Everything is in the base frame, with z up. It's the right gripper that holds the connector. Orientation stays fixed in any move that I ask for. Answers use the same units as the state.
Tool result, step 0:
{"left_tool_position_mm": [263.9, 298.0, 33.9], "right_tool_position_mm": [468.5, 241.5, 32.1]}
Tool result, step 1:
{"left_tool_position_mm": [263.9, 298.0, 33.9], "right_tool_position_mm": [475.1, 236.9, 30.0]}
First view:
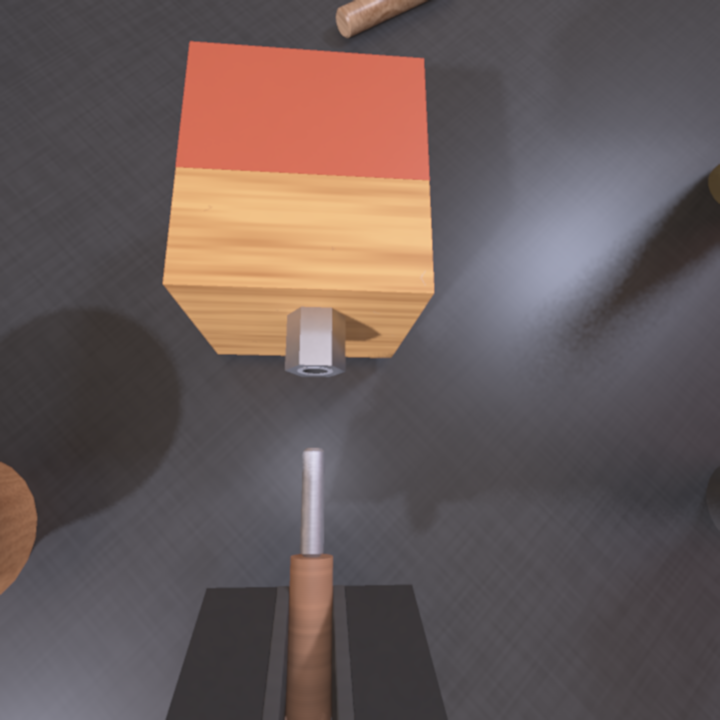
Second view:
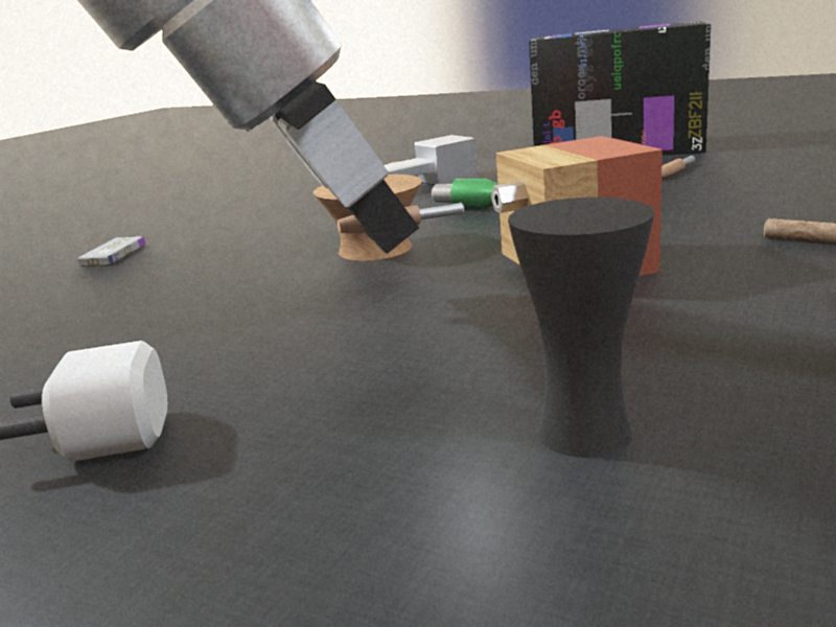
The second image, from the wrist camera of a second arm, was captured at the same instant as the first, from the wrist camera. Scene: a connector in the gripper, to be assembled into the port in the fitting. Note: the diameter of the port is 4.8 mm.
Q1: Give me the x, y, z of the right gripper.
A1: [475.1, 236.9, 30.0]
